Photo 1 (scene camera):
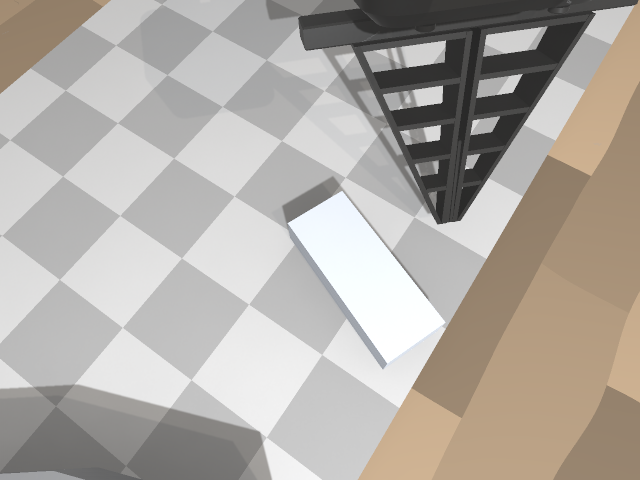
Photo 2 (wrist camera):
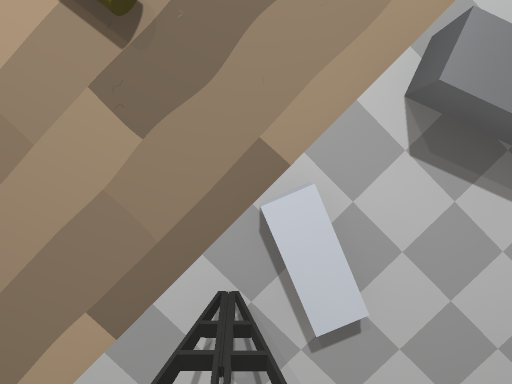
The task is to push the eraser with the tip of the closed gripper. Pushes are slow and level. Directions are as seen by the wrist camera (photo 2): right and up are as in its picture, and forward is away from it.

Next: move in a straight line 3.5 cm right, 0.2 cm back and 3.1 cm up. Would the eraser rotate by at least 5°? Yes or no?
Yes
